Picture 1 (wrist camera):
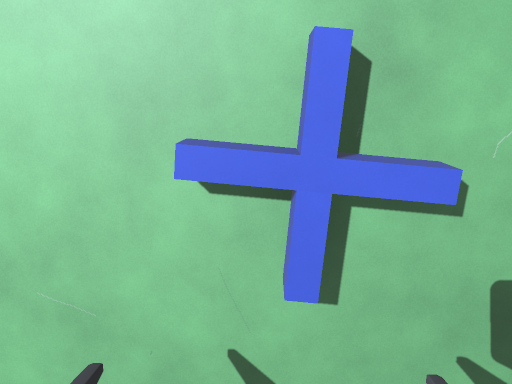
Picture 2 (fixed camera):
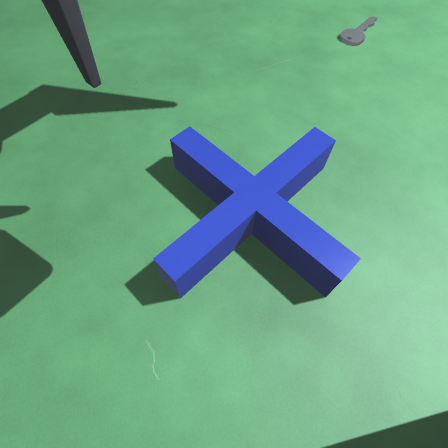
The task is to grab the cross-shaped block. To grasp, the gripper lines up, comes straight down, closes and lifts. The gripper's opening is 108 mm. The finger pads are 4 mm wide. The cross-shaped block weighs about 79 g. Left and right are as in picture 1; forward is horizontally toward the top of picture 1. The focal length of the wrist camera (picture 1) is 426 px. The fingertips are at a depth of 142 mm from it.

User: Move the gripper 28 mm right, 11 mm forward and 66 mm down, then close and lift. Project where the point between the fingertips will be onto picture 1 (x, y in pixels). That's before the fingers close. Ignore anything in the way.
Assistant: (323, 267)

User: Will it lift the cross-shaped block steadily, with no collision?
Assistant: Yes
